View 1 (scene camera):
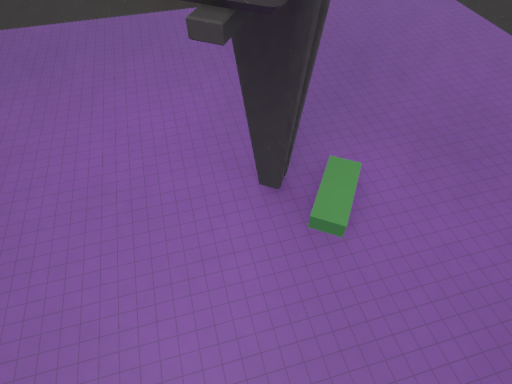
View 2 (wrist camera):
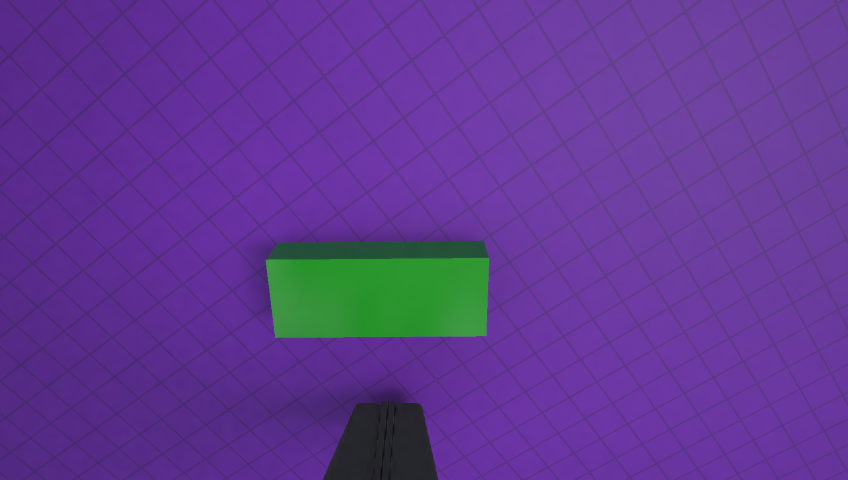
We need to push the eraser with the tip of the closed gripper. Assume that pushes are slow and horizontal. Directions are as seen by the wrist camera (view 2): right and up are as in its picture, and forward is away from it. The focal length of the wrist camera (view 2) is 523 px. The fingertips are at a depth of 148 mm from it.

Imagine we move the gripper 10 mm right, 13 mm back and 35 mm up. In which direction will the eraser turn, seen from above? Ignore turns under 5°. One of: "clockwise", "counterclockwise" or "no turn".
counterclockwise

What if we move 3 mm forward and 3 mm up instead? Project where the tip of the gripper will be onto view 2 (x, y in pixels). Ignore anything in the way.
(390, 406)

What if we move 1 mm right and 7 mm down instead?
(392, 444)
